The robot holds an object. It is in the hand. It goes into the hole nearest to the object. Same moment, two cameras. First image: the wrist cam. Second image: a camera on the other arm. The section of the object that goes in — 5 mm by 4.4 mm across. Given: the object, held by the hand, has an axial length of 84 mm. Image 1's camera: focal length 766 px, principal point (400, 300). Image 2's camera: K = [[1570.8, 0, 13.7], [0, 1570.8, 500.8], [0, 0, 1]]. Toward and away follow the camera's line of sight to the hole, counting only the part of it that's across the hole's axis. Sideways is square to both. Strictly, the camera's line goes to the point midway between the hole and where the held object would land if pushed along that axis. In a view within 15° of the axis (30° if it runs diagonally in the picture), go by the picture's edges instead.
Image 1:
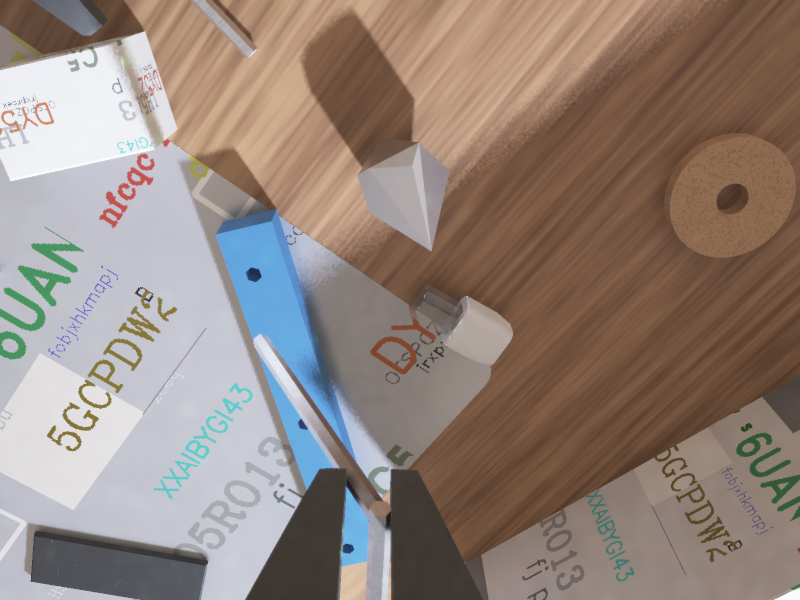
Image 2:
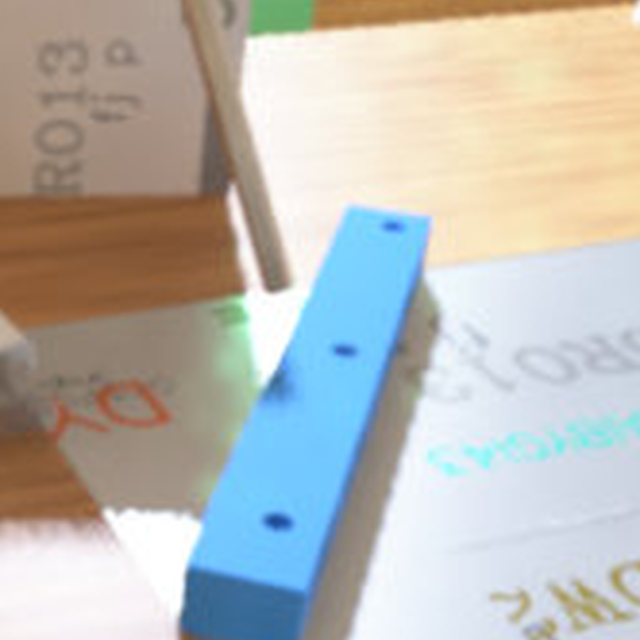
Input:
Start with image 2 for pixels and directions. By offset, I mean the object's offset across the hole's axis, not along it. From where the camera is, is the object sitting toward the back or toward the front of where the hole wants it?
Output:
back
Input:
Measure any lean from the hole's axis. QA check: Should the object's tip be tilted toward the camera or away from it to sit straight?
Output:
The tip should be tilted 14.1° away from the camera.
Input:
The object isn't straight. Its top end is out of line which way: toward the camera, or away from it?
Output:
away
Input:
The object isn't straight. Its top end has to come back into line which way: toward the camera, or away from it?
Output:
toward
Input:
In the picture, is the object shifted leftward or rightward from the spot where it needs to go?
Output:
It's shifted leftward.
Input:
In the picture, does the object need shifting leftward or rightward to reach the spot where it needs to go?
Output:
It needs shifting rightward.
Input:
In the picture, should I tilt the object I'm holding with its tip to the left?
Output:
Yes
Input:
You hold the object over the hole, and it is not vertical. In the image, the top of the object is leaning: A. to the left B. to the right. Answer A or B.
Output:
A
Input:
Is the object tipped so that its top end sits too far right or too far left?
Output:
left
